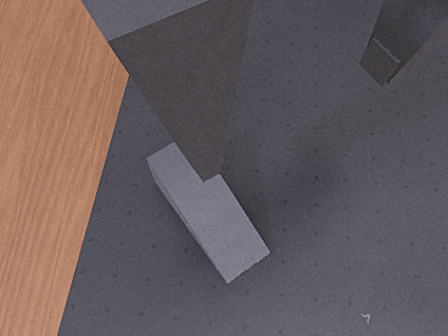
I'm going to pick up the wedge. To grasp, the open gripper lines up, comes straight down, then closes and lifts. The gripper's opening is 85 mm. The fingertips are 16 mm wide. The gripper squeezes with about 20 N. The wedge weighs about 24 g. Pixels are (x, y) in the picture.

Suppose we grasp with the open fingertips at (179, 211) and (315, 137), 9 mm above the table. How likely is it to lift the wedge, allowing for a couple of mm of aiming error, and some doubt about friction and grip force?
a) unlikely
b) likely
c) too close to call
c
